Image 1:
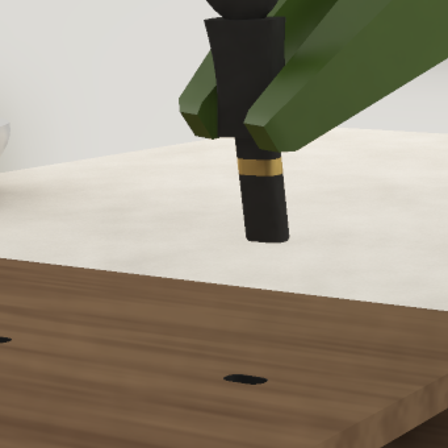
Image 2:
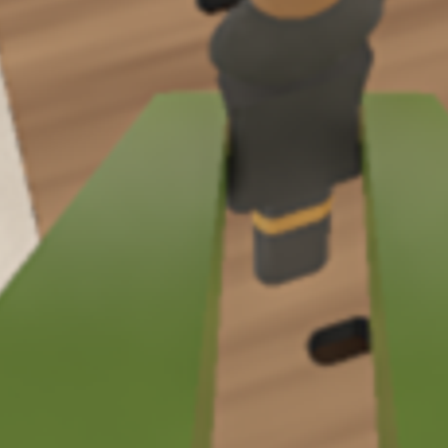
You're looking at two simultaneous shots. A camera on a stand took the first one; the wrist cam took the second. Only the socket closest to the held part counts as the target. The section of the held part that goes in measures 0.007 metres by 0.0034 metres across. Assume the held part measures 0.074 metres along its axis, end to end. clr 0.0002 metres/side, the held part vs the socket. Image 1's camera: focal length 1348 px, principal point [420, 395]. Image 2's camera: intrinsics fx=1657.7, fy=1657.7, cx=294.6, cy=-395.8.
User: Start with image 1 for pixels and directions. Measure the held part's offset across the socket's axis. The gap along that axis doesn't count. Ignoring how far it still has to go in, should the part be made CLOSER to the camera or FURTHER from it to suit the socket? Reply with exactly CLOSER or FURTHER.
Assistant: FURTHER
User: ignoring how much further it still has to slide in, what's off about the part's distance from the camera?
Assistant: it's too close
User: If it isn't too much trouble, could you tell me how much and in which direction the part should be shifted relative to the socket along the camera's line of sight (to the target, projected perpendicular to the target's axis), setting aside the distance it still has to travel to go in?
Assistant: 4 mm away from the camera
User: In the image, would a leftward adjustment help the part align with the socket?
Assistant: Yes
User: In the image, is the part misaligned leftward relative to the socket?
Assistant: No
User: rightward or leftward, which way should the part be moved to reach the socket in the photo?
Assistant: leftward
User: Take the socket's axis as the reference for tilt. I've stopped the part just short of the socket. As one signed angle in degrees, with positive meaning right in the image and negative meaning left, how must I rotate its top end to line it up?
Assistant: 3°
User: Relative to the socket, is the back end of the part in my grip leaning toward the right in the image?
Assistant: No
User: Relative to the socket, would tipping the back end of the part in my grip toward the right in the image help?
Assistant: Yes
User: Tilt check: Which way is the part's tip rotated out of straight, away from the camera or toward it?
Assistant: The tip is rotated 4° away from the camera.
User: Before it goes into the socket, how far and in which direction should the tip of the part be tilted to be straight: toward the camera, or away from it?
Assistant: 4° toward the camera
